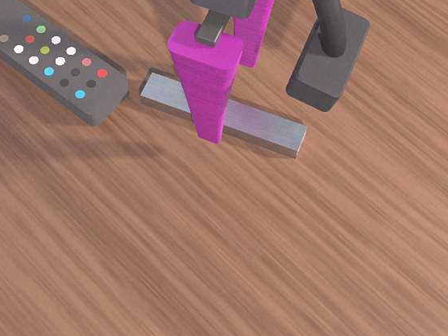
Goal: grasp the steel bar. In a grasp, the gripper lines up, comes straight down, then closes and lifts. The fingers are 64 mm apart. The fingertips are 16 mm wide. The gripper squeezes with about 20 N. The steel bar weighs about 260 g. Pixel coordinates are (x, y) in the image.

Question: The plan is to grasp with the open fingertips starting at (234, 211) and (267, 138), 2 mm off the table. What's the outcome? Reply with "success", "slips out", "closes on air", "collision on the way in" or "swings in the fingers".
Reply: collision on the way in
